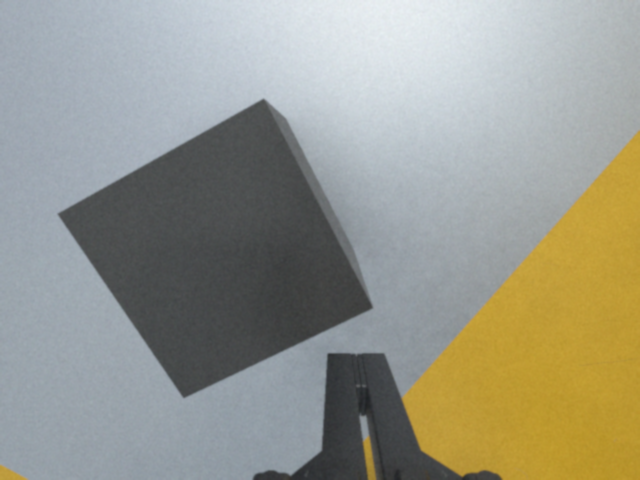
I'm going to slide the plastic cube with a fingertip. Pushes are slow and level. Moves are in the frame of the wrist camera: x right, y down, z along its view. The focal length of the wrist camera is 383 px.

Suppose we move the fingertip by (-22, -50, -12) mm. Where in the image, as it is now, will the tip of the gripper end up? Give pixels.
(285, 211)

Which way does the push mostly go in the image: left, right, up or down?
up

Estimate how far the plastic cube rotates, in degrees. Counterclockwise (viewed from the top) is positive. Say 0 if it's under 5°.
34
